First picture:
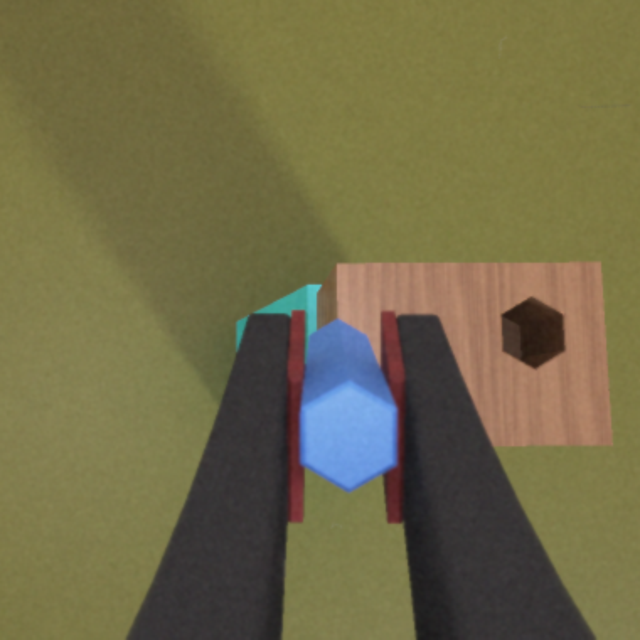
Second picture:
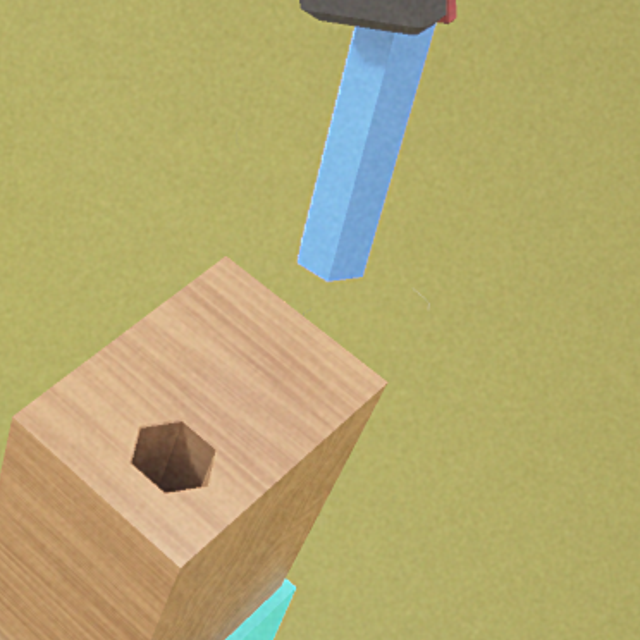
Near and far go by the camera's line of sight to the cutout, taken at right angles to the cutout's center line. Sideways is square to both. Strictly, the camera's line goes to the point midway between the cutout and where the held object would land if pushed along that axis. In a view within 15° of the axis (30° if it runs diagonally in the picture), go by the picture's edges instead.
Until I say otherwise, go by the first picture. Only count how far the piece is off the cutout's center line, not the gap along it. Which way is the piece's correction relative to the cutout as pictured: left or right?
Right
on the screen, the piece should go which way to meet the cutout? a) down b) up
b
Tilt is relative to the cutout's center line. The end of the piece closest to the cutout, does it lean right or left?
It leans right.
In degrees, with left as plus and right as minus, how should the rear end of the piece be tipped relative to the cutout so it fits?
-4°
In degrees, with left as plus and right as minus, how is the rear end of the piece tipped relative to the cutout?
+4°
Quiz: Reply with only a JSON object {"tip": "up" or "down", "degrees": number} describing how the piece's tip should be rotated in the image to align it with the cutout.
{"tip": "down", "degrees": 8}
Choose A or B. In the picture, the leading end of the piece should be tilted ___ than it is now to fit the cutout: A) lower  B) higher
A
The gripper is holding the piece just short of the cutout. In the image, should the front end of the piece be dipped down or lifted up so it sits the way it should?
down
